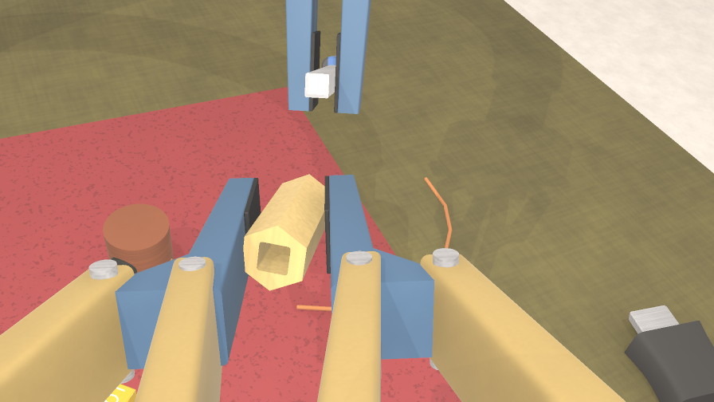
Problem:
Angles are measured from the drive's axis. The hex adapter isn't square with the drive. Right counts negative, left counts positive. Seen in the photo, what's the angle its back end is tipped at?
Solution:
4°
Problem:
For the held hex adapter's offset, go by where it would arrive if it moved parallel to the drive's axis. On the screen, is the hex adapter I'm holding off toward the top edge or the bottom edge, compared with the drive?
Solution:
bottom
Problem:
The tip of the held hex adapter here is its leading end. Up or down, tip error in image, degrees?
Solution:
Up 7°
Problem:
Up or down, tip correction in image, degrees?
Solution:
Down 7°
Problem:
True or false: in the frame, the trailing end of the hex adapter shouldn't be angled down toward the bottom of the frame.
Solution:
True
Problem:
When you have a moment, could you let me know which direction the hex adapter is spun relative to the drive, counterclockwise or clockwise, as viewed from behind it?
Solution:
Clockwise
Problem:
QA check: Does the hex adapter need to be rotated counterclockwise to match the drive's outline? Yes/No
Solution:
Yes
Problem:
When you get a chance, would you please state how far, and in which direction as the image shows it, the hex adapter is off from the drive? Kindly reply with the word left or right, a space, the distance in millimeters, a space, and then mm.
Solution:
left 2.1 mm
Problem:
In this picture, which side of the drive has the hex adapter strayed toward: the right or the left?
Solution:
It has strayed toward the left.
